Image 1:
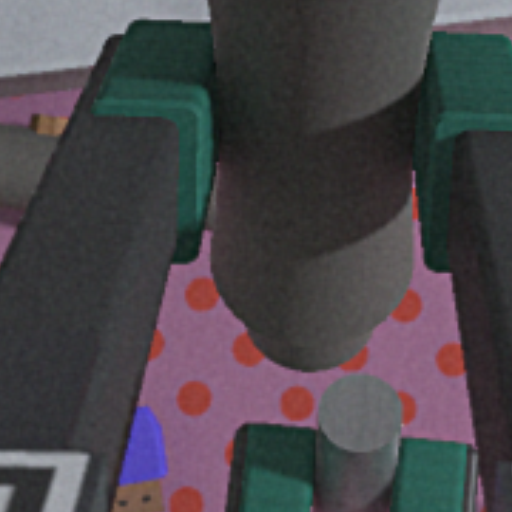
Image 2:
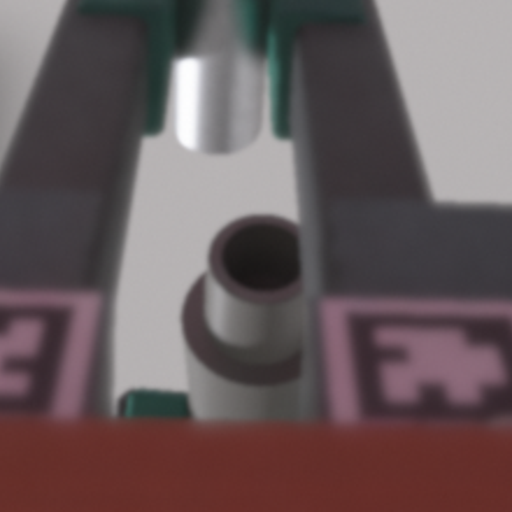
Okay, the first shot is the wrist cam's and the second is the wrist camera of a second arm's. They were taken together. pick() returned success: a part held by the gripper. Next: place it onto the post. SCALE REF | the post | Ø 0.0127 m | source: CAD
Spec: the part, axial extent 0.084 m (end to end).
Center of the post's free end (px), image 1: (360, 412)
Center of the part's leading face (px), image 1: (310, 311)
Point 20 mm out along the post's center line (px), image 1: (367, 346)
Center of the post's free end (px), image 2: (218, 121)
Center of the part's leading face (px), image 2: (264, 256)
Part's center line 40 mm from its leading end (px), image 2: (252, 402)
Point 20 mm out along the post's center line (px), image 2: (215, 208)
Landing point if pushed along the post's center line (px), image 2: (274, 129)
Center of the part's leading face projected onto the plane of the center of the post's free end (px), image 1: (305, 415)
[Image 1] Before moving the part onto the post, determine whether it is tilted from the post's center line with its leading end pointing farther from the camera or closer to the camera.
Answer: Farther
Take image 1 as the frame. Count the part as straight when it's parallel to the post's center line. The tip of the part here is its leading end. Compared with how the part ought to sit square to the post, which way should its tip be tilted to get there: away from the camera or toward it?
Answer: Toward it
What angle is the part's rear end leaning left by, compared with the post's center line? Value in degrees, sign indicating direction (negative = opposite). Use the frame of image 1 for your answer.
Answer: 0
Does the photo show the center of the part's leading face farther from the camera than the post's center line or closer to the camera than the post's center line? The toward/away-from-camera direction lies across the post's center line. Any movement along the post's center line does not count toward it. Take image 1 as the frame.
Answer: Closer
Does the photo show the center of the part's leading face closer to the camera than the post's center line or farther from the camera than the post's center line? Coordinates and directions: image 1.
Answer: Closer
